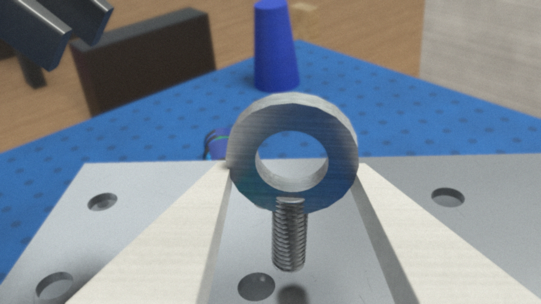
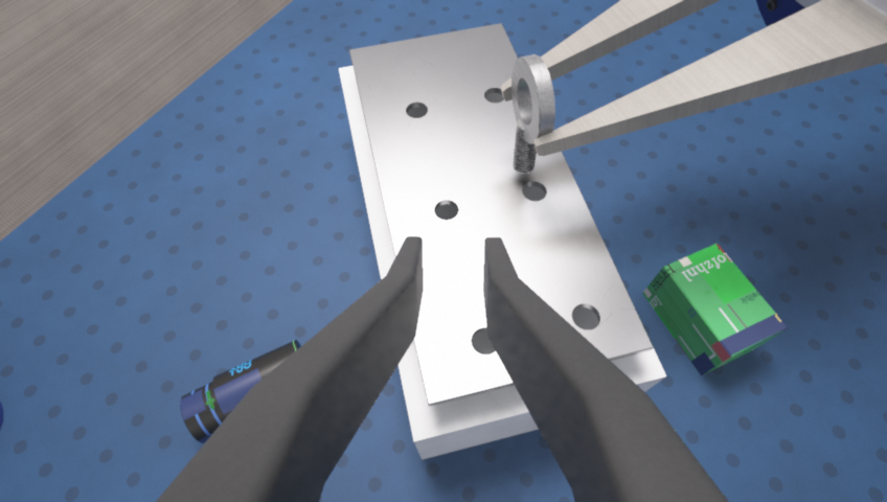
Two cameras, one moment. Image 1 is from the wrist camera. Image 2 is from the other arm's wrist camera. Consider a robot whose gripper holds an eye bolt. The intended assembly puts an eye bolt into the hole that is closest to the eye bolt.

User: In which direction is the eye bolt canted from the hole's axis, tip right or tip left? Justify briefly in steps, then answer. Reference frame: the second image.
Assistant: Tip at (523,166)
50 mm back along its center line: (535,70)
If it were straight, that would be at (540,78)
The difference has a component of 6.4 px left
At about 2.76 px/mm, that's 6.4 / 2.76 = 2.3 mm
Its tail end leans asin(2.3 / 50) = 3° that way, so its tip points right
Final answer: Right

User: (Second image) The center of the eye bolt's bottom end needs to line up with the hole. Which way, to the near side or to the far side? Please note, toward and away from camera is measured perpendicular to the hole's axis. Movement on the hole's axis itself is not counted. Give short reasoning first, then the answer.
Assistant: The second image: tip at (523,166), hole at (534,191)
The first image: tip at (288,261), hole at (256,286)
Let g be the gap along the axis, d the offset away from the second image's camera, and s the offset to the right in the second image
s ≈ -7.2 mm
In the second image it looks 9.8 mm out along the axis: 0.6 g + 0.8 d + 0.02 s = 9.8
In the first image it looks 5.5 mm out along the axis: 0.68 g - 0.47 d - 0.56 s = 5.5
Solving: g = 7.1 mm, d = 7.1 mm
Final answer: Near side

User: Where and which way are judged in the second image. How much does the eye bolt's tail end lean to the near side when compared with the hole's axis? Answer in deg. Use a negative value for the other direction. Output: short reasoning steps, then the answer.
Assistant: Tip at (523,166)
50 mm back along its center line: (535,70)
If it were straight, that would be at (540,78)
The difference has a component of 7.2 px to the far side
At about 1.91 px/mm, that's 7.2 / 1.91 = 3.8 mm
Its tail end leans asin(3.8 / 50) = 4° that way, so its tip points to the near side
Final answer: -4

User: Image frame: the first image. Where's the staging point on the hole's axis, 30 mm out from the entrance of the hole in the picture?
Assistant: (245,206)

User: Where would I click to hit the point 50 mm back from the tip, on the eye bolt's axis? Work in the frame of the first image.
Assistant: (293,108)

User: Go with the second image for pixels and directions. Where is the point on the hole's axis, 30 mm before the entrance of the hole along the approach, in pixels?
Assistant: (545,146)

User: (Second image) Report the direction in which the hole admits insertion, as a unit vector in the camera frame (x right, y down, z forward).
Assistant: [0.02, 0.49, 0.87]

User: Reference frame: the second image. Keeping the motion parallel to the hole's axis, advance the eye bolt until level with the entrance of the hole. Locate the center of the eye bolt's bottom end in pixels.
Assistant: (521,176)

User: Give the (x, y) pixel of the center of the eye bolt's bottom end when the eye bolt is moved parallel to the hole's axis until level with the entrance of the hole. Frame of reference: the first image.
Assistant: (289,278)

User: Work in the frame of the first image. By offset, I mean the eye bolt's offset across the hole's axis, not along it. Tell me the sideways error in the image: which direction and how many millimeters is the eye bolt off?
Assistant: Right, 10.0 mm

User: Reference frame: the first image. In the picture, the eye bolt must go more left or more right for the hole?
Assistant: More left

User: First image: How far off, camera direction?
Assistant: 1.4 mm too far from the camera.

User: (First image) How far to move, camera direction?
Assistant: 1.4 mm toward the camera.
